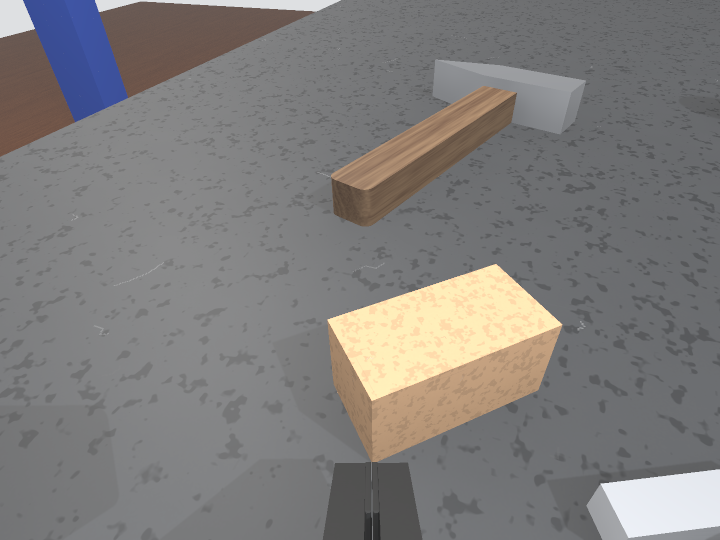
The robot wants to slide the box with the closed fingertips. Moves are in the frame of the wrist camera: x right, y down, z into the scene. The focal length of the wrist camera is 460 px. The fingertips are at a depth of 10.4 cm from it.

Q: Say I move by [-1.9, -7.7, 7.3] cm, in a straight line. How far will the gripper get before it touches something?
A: About 2.1 cm

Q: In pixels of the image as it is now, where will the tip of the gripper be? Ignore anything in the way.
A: [316, 210]
